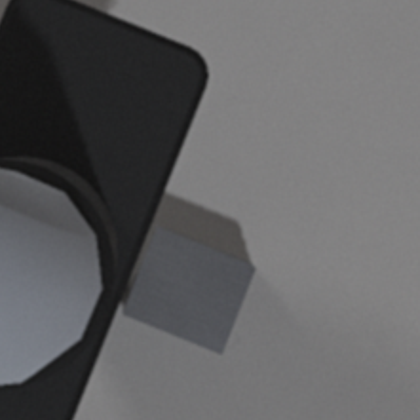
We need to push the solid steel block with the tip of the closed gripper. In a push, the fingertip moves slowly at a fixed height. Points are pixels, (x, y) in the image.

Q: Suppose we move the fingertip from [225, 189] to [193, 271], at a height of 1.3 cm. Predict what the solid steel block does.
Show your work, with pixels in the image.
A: In the image, it goes mostly down.
The center of mass is at [188, 287].
The push's line passes through the center of mass.
Pushing down, through the center of mass, slides it with almost no turn.
Answer: It slides along with almost no turn.
